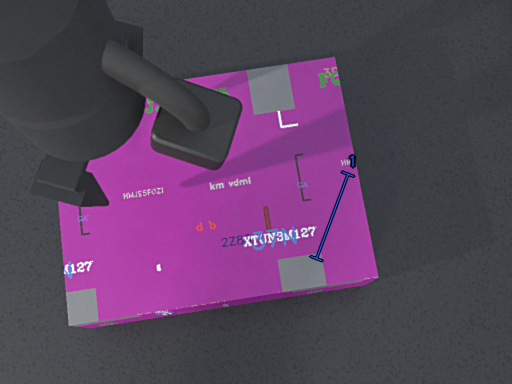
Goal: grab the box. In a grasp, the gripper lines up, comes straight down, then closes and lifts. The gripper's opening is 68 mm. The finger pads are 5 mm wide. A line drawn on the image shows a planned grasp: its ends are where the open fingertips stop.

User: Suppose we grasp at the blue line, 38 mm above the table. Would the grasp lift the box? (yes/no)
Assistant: no
